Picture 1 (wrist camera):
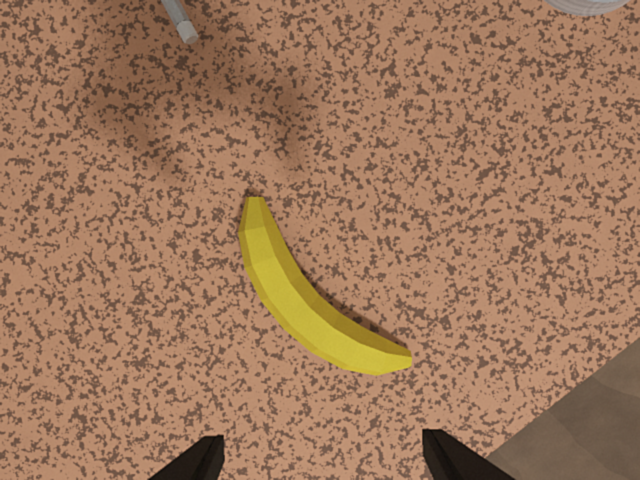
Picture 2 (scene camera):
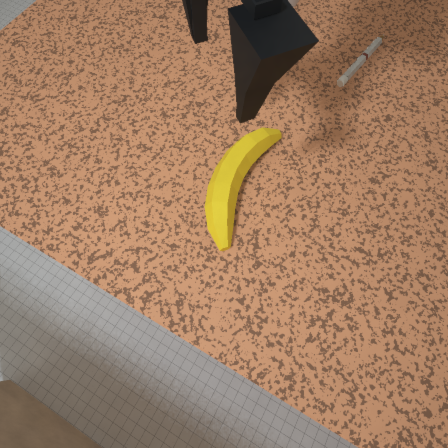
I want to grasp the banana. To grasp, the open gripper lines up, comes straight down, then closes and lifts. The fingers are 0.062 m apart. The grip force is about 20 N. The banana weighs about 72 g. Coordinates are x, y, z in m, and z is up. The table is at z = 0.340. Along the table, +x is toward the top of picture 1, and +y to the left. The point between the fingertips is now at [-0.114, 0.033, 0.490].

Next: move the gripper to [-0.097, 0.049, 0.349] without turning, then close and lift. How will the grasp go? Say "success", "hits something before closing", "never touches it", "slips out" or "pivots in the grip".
success
